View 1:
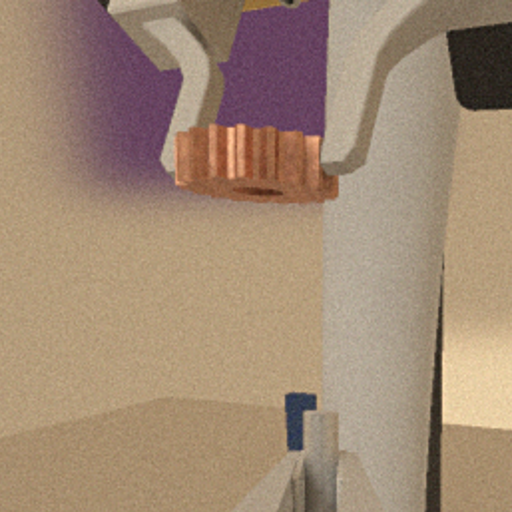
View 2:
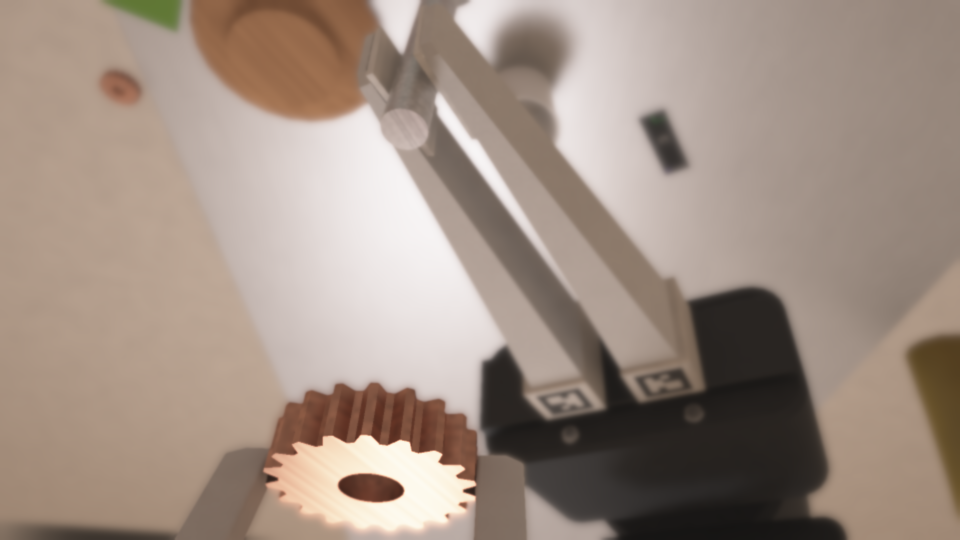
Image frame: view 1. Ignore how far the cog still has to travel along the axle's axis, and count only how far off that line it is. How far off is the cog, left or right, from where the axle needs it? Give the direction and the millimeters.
10.8 mm left

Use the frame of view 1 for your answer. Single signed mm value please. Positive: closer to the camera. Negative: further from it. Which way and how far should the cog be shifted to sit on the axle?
-19.1

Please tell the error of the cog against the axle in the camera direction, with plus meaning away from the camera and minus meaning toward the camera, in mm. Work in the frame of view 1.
-19.1 mm

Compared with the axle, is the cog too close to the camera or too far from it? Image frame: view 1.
Too close

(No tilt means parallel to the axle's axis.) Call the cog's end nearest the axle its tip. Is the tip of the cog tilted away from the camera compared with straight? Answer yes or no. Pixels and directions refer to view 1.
yes

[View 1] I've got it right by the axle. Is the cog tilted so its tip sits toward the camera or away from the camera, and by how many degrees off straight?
Tip away from the camera, 2°

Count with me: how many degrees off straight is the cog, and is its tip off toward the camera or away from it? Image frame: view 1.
2 degrees, away from the camera.

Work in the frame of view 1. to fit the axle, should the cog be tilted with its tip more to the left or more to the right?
right

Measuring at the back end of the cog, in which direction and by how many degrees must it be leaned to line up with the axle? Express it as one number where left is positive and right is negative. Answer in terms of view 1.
+2°
